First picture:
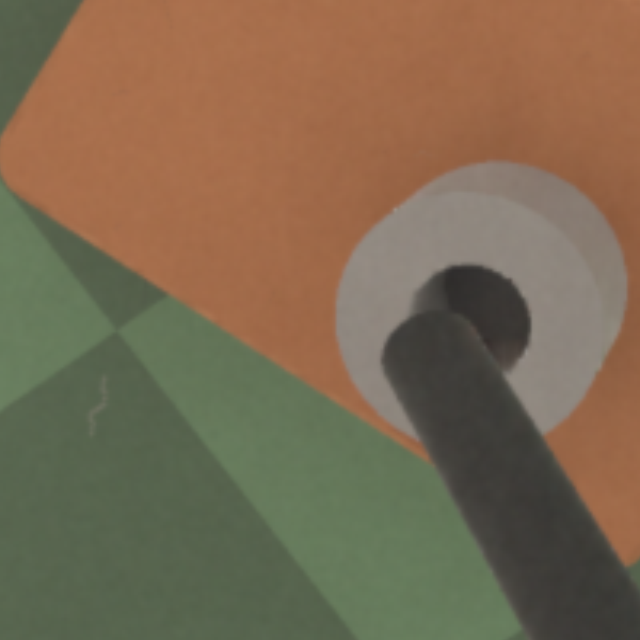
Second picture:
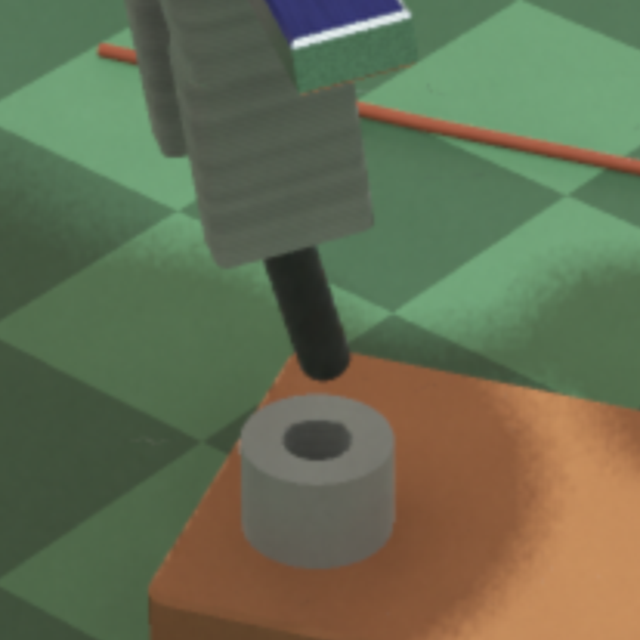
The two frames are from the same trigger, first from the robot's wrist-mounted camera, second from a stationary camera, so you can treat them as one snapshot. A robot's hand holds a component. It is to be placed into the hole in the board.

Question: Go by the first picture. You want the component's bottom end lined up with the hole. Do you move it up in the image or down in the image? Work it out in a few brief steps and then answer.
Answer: Leading end at (430, 353), hole at (469, 324)
Gap along the axis ≈ 12.5 mm
Pushed straight in, it lands at (468, 310)
Its miss has a component of 13.7 px up in the image
Scale that way ≈ 13.29 px/mm
Offset = 13.7 / 13.29 = 1.0 mm
Answer: Down
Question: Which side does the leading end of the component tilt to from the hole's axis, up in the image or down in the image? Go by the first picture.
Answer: Up
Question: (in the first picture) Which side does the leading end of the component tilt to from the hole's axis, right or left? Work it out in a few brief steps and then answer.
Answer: Leading end at (430, 353)
30 mm back along its center line: (580, 607)
If it were straight, that would be at (307, 496)
The difference has a component of 247.8 px right
At about 18.29 px/mm, that's 247.8 / 18.29 = 13.5 mm
Its back end leans asin(13.5 / 30) = 27° that way, so its leading end points left
Answer: Left
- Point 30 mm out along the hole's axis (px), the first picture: (368, 445)
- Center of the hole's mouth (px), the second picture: (317, 439)
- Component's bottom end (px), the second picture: (324, 357)
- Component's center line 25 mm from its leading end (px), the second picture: (296, 272)
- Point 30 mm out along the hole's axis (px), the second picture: (316, 242)
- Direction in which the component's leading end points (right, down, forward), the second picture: [0.06, 0.34, 0.94]
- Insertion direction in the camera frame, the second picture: [-0.05, 0.77, 0.63]
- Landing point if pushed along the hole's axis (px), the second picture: (324, 437)
